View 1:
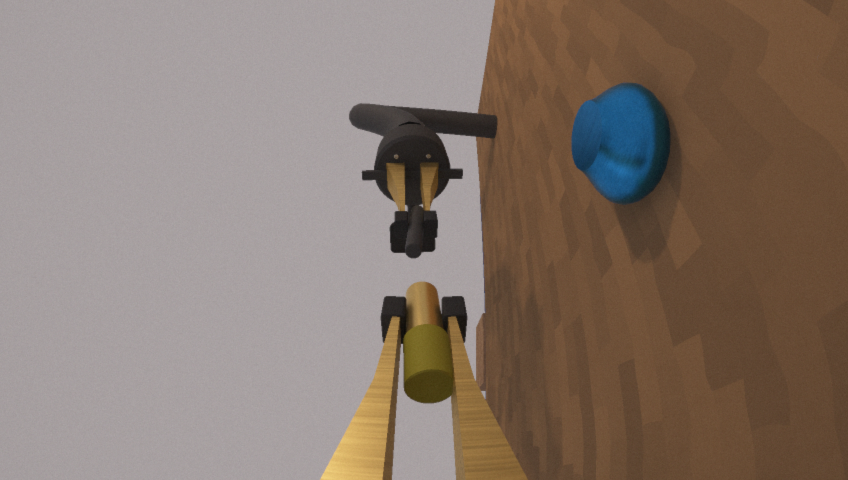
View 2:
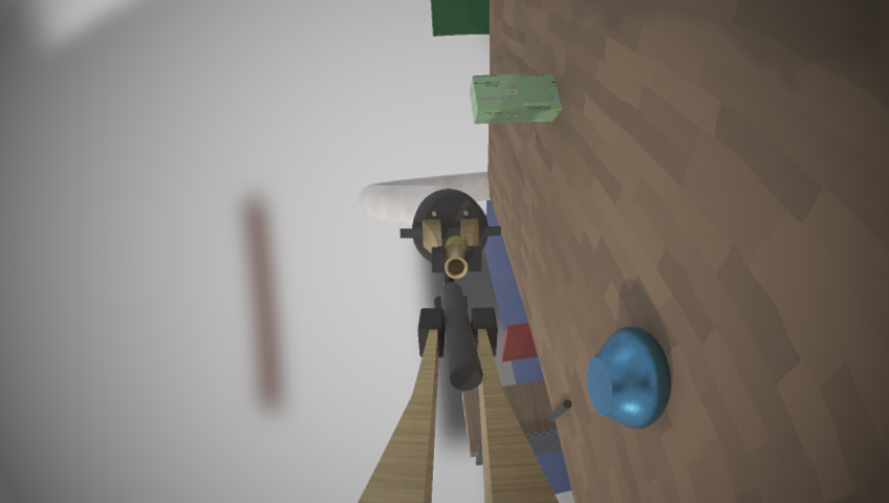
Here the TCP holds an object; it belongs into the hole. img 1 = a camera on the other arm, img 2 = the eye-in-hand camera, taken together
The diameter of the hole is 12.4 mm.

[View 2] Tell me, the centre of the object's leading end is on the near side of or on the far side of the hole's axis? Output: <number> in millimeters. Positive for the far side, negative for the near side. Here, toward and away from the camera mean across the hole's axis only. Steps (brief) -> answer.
View 2: tip at [451, 291], hole at [456, 267]
View 1: tip at [413, 251], hole at [421, 295]
Let g be the gap along the axis, d the offset away from view 2's camera, and s the offset to the right in view 2
s ≈ -2.8 mm
In view 2 it looks 13.6 mm out along the axis: 0.3 g + 0.95 d + 0.02 s = 13.6
In view 1 it looks 30.8 mm out along the axis: 0.55 g + 0.83 d - 0.04 s = 30.8
Solving: g = 65.2 mm, d = -6.2 mm
Answer: -6.2
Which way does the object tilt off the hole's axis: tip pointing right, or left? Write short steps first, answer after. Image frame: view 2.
Tip at [451, 291]
50 mm back along its center line: [458, 333]
If it were straight, that would be at [450, 333]
The difference has a component of 8.7 px right
At about 2.31 px/mm, that's 8.7 / 2.31 = 3.8 mm
Its tail end leans asin(3.8 / 50) = 4° that way, so its tip points left
Answer: Left
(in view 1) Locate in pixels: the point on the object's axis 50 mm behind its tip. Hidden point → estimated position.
[416, 224]
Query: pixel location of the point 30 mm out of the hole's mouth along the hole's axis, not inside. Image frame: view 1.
[419, 267]
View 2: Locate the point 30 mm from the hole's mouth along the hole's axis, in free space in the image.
[456, 281]
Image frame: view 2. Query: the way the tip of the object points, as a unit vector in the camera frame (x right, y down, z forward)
[-0.05, -0.26, 0.96]
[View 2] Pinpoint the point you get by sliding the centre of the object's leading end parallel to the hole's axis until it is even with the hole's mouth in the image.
[452, 259]
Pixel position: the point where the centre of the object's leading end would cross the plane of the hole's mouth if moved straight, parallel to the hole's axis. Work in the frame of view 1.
[416, 304]
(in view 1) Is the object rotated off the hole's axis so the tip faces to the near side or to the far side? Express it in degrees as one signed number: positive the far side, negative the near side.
0
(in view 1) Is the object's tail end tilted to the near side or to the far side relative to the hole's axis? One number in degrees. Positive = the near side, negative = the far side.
0
